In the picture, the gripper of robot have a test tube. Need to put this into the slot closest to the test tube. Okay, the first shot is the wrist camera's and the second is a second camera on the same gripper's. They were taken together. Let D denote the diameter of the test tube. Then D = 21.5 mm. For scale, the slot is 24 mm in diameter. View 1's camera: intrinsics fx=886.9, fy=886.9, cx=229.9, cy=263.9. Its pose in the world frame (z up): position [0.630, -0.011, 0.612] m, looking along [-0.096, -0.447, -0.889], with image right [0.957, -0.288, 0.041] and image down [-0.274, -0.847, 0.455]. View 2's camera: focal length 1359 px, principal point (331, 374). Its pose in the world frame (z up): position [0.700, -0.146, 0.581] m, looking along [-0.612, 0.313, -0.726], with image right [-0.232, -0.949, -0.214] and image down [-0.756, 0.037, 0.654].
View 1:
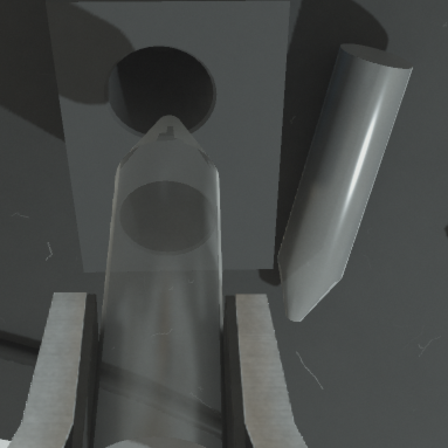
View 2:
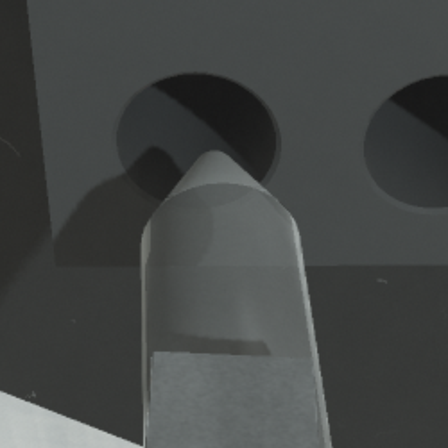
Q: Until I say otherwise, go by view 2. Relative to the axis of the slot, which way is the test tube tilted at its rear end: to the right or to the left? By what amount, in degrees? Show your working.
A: Leading end at (214, 166)
30 mm back along its center line: (225, 298)
If it were straight, that would be at (217, 296)
The difference has a component of 8.3 px to the right
At about 7.75 px/mm, that's 8.3 / 7.75 = 1.1 mm
Its rear end leans asin(1.1 / 30) = 2° that way, so its leading end points to the left
Answer: 2° right
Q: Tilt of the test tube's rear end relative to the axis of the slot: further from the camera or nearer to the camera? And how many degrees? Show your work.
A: If it were straight, the test tube would be seen about 34° from end-on
It's seen about 35° from end-on
Its rear end leans 35 - 34 = 1° further from the camera, so its leading end points nearer to the camera
Answer: 1° further
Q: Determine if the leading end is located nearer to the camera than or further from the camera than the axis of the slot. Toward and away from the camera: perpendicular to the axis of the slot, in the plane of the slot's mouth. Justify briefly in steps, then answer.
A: View 2: leading end at (214, 166), slot at (196, 146)
View 1: leading end at (169, 125), slot at (160, 95)
Let g be the gap along the axis, d the offset away from view 2's camera, and s the offset to the right in view 2
s ≈ 2.5 mm
In view 2 it looks 2.8 mm out along the axis: 0.55 g + 0.84 d - 0.01 s = 2.8
In view 1 it looks 2.2 mm across the axis (right is positive): -1.0 d + 0.07 s = 2.2
Solving: g = 8.2 mm, d = -2.0 mm
Answer: nearer
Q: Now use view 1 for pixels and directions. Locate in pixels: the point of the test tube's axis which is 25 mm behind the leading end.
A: (166, 200)
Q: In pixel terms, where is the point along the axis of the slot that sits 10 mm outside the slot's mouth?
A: (159, 120)
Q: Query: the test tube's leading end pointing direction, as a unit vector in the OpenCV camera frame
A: [-0.03, -0.72, 0.70]
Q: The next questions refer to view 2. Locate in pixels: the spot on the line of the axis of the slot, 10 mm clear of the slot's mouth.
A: (197, 184)
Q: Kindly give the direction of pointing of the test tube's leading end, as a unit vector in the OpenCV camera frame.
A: [-0.11, -0.69, 0.72]
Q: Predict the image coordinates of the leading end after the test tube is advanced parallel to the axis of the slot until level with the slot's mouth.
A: (213, 135)
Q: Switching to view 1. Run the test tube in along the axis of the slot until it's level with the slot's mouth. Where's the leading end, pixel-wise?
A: (169, 104)
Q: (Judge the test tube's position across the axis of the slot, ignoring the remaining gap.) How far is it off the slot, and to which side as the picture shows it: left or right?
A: 2.2 mm to the right
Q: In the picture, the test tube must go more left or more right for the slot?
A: More left
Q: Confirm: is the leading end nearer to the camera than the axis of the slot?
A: no
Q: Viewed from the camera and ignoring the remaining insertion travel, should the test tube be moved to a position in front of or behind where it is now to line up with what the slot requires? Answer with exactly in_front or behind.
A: in_front
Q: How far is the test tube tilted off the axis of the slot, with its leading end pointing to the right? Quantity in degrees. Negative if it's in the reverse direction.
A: 1
